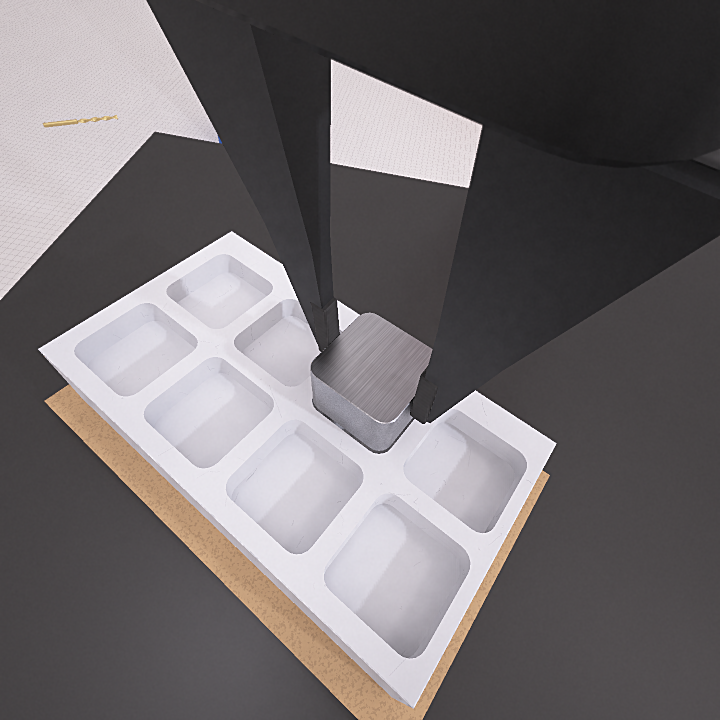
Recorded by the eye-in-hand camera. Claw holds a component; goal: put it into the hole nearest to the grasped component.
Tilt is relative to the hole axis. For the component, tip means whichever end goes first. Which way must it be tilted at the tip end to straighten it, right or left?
left
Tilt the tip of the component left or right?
Left
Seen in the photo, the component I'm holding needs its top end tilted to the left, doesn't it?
No
